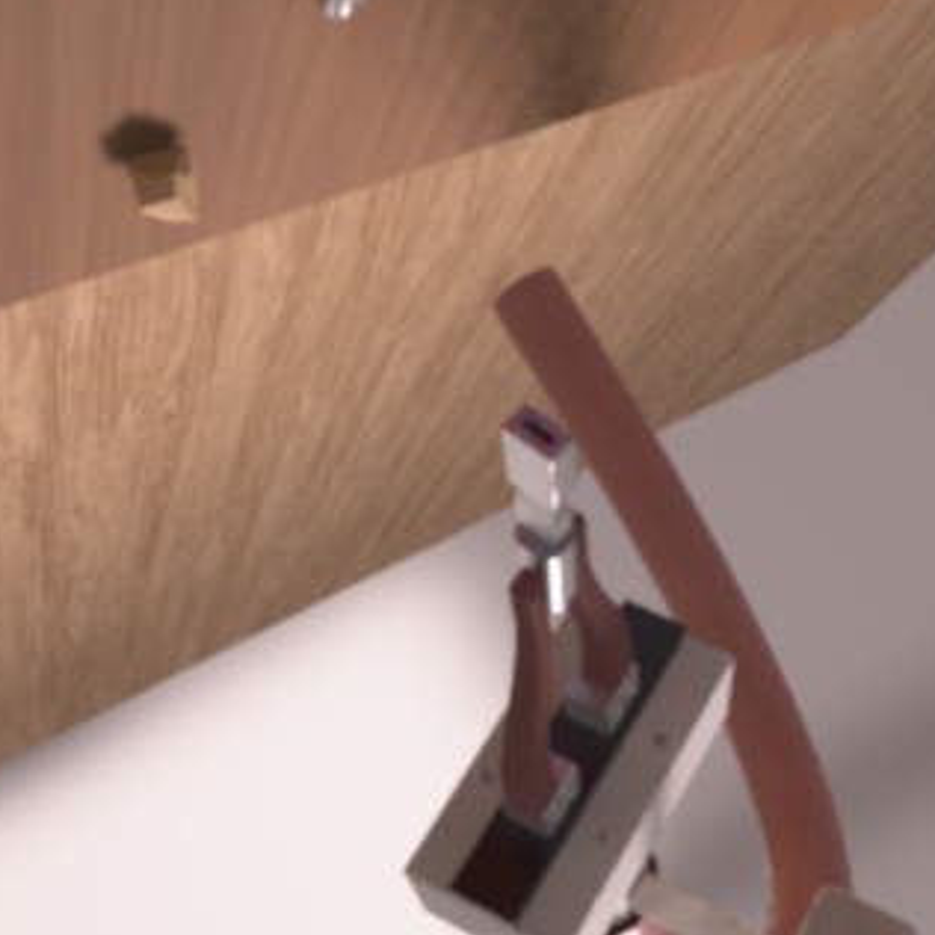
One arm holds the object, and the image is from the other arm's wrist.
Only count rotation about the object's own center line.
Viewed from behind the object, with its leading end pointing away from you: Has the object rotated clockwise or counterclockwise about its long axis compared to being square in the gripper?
counterclockwise
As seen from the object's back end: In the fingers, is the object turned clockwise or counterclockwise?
counterclockwise
